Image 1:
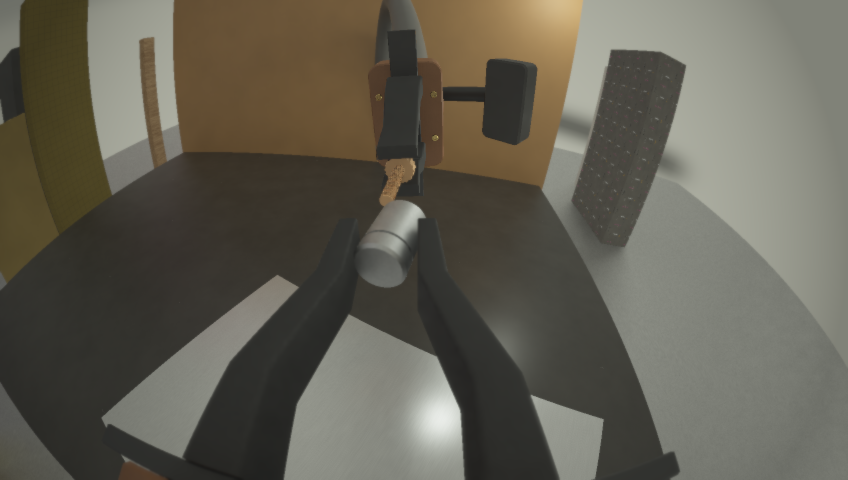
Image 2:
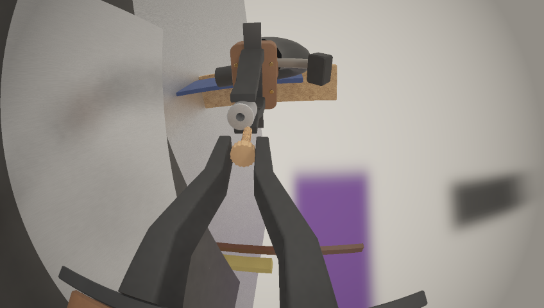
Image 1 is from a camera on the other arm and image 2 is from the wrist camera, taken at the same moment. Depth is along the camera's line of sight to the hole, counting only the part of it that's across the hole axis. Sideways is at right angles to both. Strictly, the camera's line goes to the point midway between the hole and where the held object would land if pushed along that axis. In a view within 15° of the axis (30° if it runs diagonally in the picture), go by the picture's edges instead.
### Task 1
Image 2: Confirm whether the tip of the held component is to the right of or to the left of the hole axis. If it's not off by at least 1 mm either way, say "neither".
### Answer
right
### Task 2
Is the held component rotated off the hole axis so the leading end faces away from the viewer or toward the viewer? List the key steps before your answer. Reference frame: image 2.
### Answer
Leading end at [247, 130]
30 mm back along its center line: [243, 152]
If it were straight, that would be at [241, 146]
The difference has a component of 4.5 px away from the viewer
At about 1.65 px/mm, that's 4.5 / 1.65 = 2.7 mm
Its tail end leans asin(2.7 / 30) = 5° that way, so its leading end points toward the viewer
Answer: toward
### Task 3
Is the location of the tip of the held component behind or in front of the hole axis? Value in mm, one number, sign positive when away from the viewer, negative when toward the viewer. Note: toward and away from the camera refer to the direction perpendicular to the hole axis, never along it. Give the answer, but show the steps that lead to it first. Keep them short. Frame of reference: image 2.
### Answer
Image 2: leading end at [247, 130], hole at [240, 117]
Image 1: leading end at [386, 201], hole at [403, 220]
Let g be the gap along the axis, d the offset away from image 2's camera, and s the offset to the right in image 2
s ≈ 9.0 mm
In image 2 it looks 4.7 mm out along the axis: 0.28 g + 0.95 d - 0.11 s = 4.7
In image 1 it looks 3.5 mm out along the axis: 0.61 g - 0.64 d + 0.46 s = 3.5
Solving: g = 4.0 mm, d = 4.8 mm
Answer: 4.8
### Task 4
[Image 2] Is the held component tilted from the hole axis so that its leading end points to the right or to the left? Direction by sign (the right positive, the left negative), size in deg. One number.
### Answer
-5
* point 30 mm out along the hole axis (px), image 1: [422, 187]
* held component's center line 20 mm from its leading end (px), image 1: [395, 178]
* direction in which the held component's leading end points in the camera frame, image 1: [-0.14, 0.64, -0.76]
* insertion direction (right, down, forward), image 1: [-0.26, 0.59, -0.76]
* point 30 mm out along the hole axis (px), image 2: [231, 129]
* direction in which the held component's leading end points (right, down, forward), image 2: [-0.01, -0.53, 0.85]
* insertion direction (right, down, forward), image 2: [0.03, -0.42, 0.91]
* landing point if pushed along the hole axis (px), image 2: [248, 128]
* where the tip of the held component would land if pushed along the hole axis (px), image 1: [382, 206]
